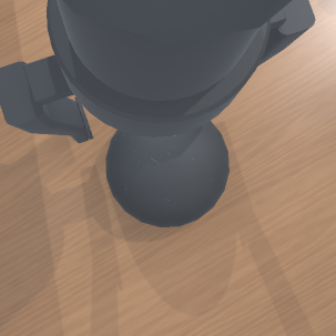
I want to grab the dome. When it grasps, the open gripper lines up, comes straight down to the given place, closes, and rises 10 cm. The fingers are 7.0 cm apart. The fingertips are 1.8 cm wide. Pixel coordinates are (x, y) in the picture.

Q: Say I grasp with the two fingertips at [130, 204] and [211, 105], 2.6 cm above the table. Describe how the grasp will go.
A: It slips out of the fingers as they lift.
